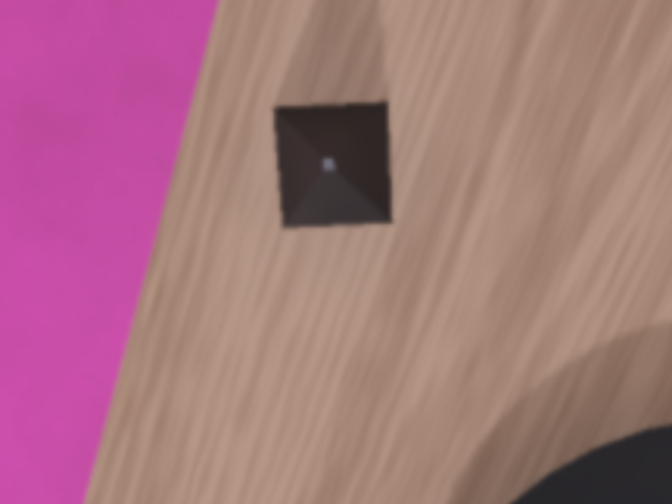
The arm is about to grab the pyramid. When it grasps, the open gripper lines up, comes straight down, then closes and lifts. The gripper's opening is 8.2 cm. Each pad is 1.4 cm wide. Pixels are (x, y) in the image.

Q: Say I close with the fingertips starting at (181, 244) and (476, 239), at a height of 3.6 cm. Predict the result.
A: The fingers miss it, and close on air.
